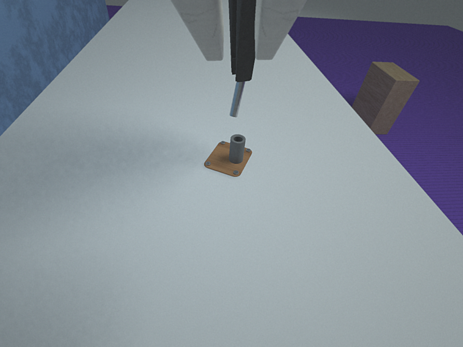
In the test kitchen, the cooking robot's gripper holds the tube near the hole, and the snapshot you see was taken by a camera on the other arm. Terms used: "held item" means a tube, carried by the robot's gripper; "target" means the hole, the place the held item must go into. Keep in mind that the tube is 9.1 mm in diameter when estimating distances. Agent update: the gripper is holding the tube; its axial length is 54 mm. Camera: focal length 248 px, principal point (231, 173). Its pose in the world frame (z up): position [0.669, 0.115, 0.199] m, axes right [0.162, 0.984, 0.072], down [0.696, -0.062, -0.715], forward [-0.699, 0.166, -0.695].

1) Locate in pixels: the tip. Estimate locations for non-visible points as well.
(233, 115)
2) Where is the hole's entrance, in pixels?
(238, 138)
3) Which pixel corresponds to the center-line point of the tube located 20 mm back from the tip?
(237, 97)
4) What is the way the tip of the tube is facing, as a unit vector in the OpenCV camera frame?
[-0.21, 0.87, 0.45]
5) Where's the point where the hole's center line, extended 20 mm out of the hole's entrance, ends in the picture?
(239, 123)
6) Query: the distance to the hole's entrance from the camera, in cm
28.2 cm
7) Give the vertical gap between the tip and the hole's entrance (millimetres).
25.6
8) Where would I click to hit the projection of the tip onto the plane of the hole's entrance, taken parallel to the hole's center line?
(231, 135)
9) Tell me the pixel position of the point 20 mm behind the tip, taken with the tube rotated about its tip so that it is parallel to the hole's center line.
(234, 98)
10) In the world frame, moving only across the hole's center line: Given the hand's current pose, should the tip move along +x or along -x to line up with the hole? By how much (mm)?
5.8 mm +x
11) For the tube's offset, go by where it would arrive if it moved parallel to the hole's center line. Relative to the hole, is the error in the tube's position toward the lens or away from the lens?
Away from the lens
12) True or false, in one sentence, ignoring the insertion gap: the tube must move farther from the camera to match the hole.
False, it must not move farther from the camera.
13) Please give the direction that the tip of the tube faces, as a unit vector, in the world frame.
[0.26, -0.19, -0.95]
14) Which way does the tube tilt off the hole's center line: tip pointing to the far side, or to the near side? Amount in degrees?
17 degrees to the near side
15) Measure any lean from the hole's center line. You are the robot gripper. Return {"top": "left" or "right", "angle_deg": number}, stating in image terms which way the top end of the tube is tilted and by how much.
{"top": "right", "angle_deg": 7}
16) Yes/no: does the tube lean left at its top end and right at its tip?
no
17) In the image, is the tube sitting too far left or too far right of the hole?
Left
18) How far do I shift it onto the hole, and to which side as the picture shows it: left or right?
7.7 mm to the right
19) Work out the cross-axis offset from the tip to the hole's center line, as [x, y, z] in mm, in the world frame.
[5.8, 6.5, 0.0]
